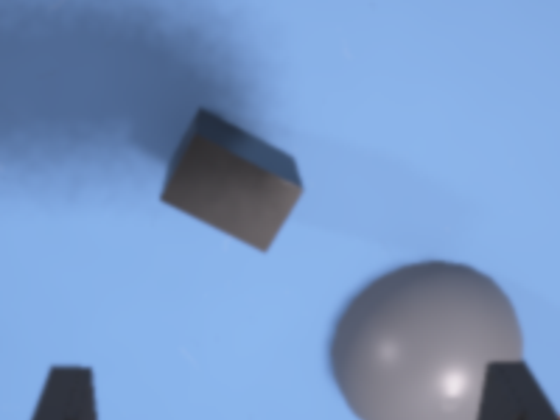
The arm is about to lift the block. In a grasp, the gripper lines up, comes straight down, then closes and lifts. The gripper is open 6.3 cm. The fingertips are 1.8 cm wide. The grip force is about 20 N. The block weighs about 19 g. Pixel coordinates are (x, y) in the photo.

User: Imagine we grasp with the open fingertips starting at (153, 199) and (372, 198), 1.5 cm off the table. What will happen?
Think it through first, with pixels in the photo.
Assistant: Way in: clear.
The fingers overlap it by 1.8 cm from their tips.
Width at the pads: 3.7 cm
Once gripped, the pads press on it about 15° from head-on.
Weight: about 19 g
Center of mass: (231, 176), 0.7 cm horizontally from the middle of where it's gripped
The pads can hold that.
Answer: It's held firmly, and lifts cleanly.
